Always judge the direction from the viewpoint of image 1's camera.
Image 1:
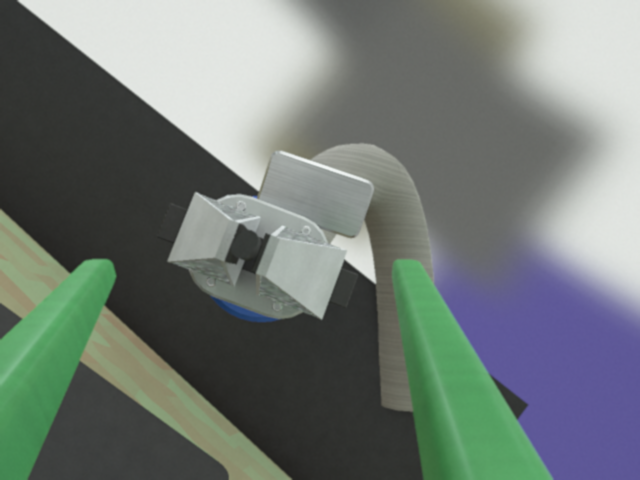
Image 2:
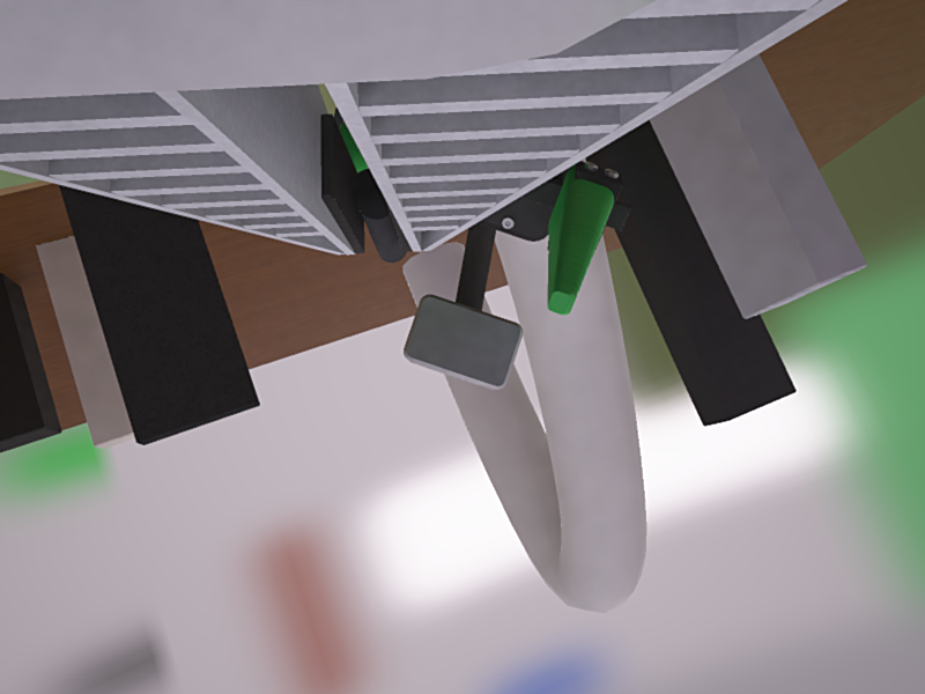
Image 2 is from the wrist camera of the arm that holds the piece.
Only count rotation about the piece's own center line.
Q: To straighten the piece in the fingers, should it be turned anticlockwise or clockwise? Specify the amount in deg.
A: 19° anticlockwise
